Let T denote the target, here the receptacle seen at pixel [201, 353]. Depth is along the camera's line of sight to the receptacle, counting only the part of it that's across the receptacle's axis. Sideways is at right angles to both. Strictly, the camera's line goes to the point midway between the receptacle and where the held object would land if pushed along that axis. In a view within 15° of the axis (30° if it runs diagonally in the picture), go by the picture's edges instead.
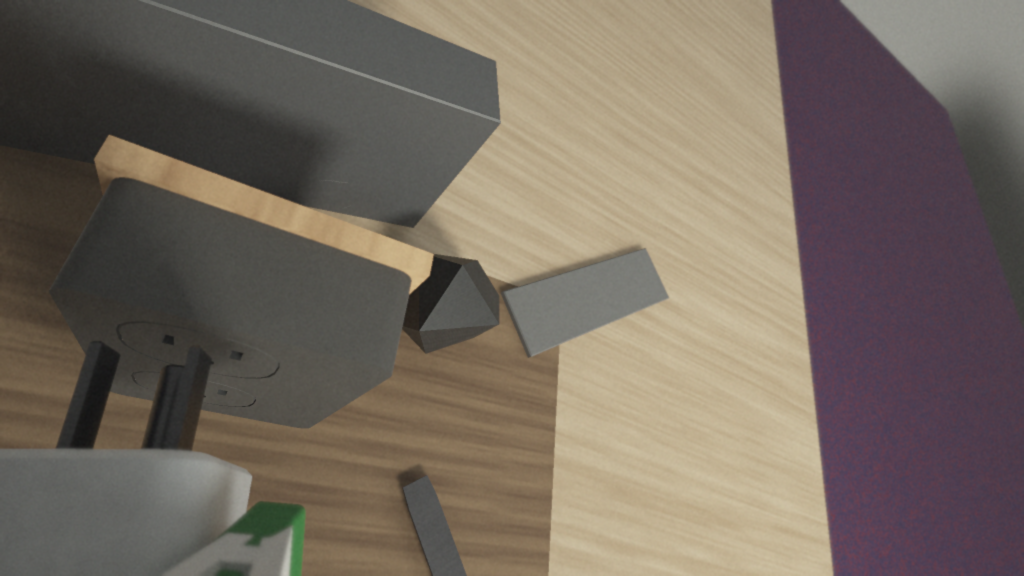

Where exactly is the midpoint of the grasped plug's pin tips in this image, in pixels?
(166, 358)

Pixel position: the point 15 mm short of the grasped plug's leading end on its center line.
(141, 456)

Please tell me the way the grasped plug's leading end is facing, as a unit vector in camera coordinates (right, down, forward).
[-0.02, -0.91, 0.40]

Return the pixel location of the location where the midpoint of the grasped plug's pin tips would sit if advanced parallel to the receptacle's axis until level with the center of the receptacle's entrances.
(187, 308)

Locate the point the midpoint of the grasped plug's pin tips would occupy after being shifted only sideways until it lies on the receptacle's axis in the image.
(186, 393)

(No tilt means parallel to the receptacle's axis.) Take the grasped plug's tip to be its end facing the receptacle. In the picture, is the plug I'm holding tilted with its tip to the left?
Yes

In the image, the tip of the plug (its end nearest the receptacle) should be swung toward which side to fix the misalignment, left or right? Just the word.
right

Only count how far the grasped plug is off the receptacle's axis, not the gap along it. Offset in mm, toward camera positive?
27.7 mm

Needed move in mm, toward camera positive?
-27.7 mm

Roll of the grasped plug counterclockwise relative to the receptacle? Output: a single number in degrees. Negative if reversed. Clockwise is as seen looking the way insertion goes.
16.5
